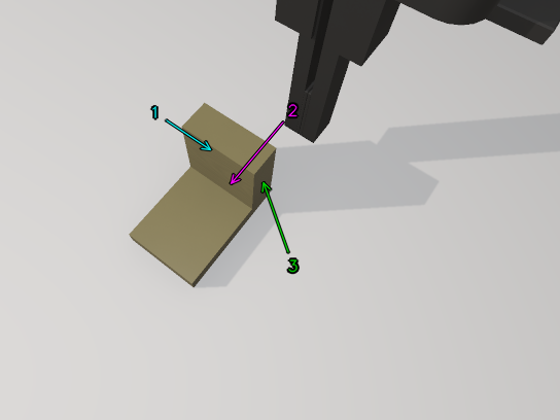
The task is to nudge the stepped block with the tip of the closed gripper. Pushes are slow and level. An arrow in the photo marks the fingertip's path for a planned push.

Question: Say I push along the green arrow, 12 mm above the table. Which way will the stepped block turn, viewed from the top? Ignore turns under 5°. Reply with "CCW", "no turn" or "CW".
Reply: CCW

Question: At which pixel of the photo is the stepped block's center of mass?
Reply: [216, 184]

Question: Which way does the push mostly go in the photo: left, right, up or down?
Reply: up

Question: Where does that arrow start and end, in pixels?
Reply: From [288, 252] to [263, 182]
